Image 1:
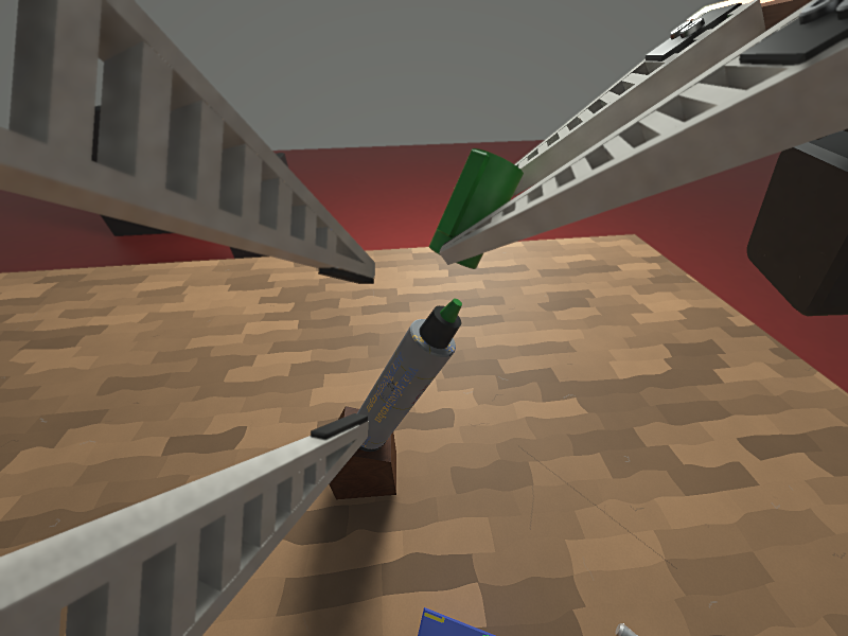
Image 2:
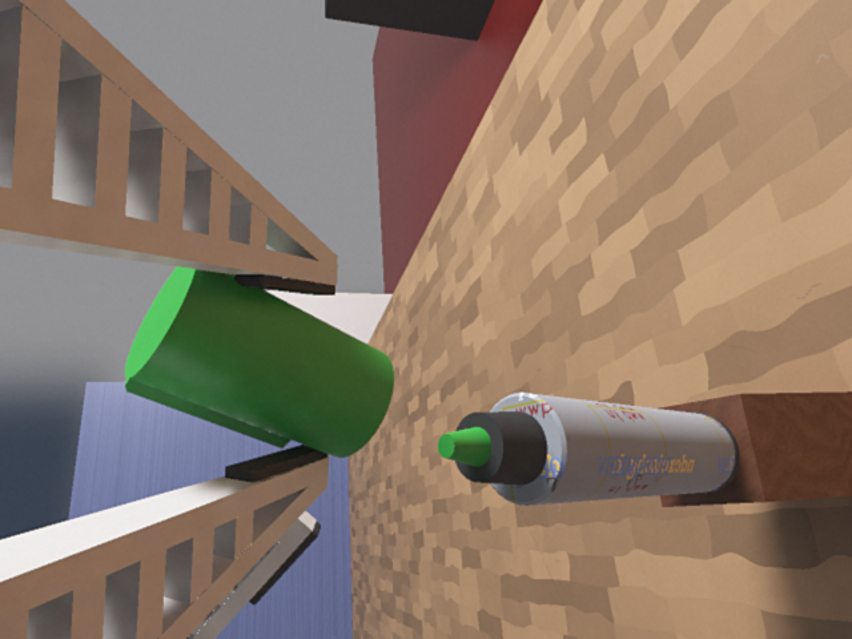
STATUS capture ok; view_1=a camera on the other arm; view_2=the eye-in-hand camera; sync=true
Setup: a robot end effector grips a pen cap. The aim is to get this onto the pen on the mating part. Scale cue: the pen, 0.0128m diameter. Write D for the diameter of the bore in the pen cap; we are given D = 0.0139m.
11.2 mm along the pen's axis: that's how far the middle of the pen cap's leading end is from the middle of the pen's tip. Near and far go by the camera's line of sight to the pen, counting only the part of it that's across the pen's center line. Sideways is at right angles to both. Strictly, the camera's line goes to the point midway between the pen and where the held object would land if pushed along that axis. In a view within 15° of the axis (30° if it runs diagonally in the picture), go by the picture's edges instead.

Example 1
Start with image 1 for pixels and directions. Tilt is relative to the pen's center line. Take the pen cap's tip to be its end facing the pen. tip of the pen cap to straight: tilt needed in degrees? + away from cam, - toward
+16°

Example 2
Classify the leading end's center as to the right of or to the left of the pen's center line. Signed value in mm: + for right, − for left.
-9.9

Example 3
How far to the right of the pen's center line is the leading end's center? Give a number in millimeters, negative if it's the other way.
-9.9

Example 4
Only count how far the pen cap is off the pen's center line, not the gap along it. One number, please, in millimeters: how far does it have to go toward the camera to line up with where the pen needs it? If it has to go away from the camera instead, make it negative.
+3.5 mm

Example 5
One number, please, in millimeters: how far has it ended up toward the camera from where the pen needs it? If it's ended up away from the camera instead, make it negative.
-3.5 mm
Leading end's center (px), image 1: (452, 258)
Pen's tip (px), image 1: (457, 302)
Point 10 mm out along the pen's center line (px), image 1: (472, 280)
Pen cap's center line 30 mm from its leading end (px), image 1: (493, 170)
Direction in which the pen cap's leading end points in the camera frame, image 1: [-0.41, 0.86, 0.30]
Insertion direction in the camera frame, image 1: [-0.44, 0.70, 0.55]
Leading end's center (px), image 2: (358, 403)
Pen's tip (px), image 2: (445, 446)
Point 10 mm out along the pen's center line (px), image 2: (396, 444)
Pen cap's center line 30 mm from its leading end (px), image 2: (178, 321)
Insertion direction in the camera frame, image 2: [0.74, 0.16, 0.65]
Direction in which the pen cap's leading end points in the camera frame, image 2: [0.73, 0.44, 0.53]
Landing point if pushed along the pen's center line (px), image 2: (412, 407)
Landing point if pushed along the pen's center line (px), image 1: (436, 283)

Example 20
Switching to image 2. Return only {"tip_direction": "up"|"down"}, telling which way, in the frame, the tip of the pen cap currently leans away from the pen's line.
{"tip_direction": "down"}
